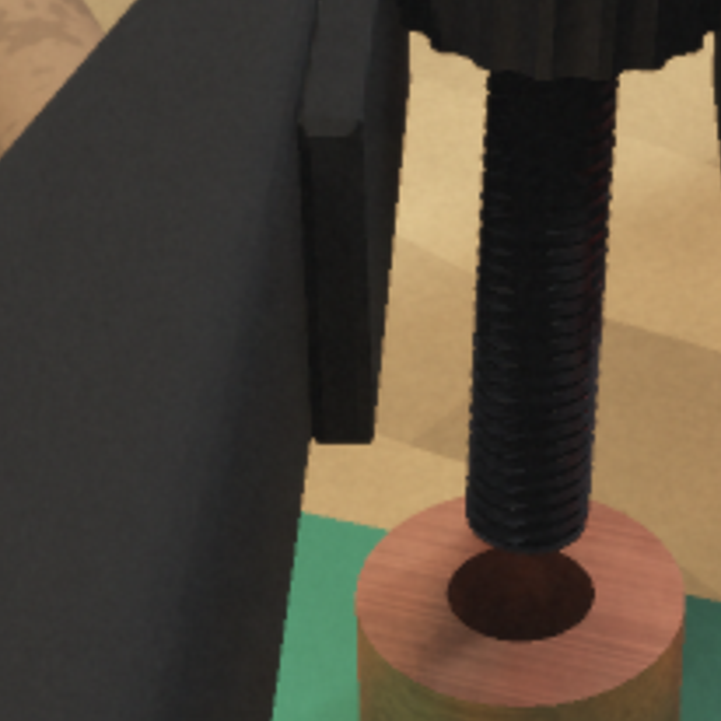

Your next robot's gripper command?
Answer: Swing the grasped screw's upper end 2 deg to the left, pivoting on its lower end. Move the grasped screw 3.0 mm nearer to the camera. Then push it straight in.
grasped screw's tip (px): (526, 519)
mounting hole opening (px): (520, 592)
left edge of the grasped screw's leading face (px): (465, 516)
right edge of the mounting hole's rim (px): (594, 592)
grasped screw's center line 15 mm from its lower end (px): (542, 252)
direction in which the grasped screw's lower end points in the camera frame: [-0.05, 0.89, 0.45]
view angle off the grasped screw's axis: 52 deg
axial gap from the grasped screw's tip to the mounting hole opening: 1.9 mm
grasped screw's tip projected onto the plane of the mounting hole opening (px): (526, 551)
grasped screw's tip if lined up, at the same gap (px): (521, 559)
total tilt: 2 deg
